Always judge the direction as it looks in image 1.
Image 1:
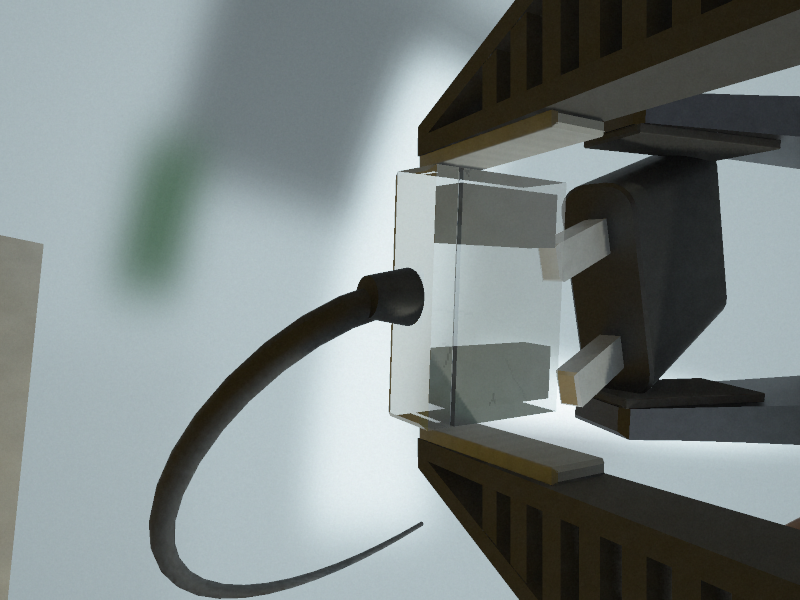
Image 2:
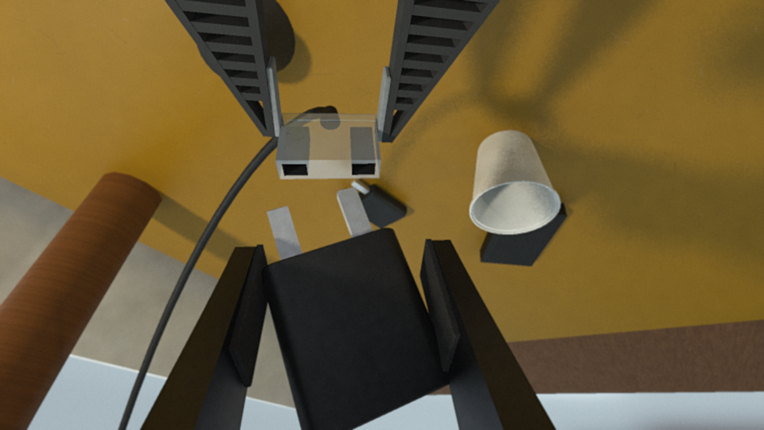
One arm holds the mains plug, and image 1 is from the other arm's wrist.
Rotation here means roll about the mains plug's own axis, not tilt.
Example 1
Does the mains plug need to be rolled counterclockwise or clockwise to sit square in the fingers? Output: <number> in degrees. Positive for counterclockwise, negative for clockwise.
-2
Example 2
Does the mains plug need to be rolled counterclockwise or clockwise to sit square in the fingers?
clockwise
